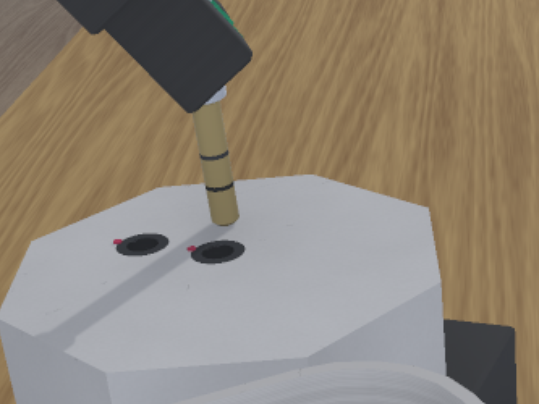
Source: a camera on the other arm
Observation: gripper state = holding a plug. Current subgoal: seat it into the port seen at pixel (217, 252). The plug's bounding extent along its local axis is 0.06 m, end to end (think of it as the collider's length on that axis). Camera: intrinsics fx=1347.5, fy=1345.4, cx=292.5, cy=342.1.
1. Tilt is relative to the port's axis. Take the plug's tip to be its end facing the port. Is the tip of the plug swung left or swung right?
It's swung right.
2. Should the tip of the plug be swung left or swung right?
It should be swung left.
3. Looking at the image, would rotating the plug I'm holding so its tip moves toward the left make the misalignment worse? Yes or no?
No
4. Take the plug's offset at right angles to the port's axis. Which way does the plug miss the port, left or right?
right
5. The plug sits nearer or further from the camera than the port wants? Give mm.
Further, 15.1 mm.
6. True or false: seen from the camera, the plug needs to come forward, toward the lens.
True
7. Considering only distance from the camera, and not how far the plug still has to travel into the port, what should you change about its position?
Move it closer to the camera
